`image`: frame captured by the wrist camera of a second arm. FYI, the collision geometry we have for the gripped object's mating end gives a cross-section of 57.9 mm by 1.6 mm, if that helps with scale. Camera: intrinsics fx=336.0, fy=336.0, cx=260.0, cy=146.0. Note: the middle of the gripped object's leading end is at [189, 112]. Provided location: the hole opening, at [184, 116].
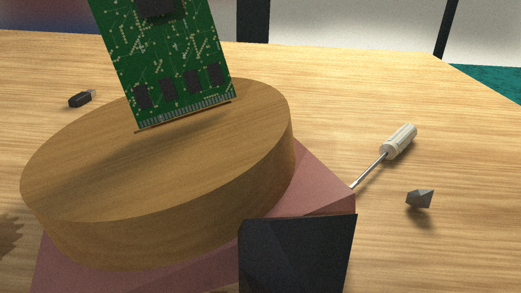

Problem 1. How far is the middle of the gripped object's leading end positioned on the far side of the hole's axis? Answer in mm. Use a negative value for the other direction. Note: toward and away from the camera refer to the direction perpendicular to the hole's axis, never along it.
-6.6
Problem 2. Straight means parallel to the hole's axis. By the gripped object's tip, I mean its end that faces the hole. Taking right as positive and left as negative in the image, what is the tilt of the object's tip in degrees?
2°
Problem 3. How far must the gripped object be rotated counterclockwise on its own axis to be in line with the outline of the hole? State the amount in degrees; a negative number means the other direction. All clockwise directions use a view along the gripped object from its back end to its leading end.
0
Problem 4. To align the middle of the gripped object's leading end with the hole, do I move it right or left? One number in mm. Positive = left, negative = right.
3.7
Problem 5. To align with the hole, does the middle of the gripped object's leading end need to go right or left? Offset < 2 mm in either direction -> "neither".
left
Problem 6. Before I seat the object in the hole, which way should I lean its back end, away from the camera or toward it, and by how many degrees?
Toward the camera, by 16 degrees.
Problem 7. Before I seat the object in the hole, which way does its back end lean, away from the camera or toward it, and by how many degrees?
Away from the camera, by 16 degrees.
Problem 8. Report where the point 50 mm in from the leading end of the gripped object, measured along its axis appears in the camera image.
[158, 23]
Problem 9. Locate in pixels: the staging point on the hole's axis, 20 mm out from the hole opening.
[174, 85]
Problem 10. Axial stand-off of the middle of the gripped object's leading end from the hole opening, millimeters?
4.6 mm
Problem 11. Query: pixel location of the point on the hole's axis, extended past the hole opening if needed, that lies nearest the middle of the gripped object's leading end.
[182, 109]
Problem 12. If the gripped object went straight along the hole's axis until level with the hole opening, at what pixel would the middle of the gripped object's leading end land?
[191, 119]
